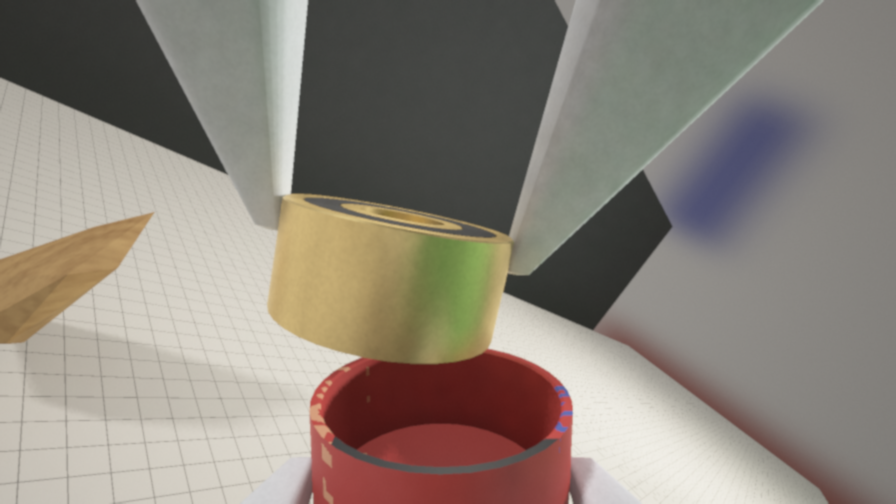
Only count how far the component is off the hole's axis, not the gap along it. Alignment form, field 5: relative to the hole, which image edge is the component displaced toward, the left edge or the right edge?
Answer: Left edge

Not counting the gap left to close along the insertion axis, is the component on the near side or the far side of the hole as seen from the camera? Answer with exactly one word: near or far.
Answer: far

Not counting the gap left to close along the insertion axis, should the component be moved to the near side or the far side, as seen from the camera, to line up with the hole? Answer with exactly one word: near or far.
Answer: near

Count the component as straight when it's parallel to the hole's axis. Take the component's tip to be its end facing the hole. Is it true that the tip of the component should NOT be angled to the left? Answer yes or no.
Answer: yes
